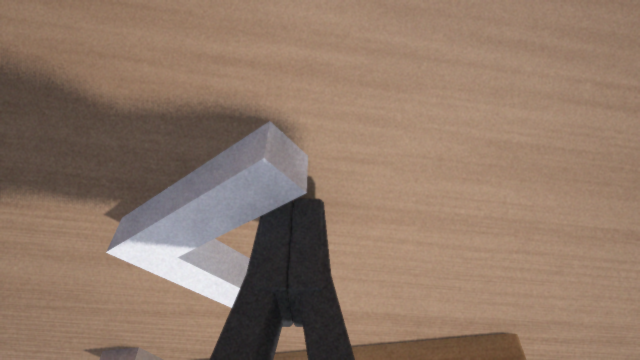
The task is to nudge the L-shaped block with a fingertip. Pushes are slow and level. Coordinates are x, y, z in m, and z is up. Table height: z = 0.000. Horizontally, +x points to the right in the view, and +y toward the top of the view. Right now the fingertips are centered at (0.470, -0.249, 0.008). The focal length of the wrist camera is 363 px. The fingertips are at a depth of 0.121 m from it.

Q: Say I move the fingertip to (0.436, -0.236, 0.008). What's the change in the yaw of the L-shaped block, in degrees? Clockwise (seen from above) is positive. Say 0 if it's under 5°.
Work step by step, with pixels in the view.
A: The push goes from (295, 222) to (180, 196).
In the view, it goes mostly left.
The center of mass is at (206, 233).
The push's line passes above the center of mass.
Pushing left, above the center of mass, turns it counterclockwise.
Answer: -41

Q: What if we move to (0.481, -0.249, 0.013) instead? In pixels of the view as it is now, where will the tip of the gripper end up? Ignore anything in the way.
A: (326, 235)

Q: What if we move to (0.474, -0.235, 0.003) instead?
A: (306, 184)

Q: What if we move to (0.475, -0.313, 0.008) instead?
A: (313, 302)

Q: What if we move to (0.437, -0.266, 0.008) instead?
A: (209, 249)

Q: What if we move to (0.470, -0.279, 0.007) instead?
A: (299, 264)
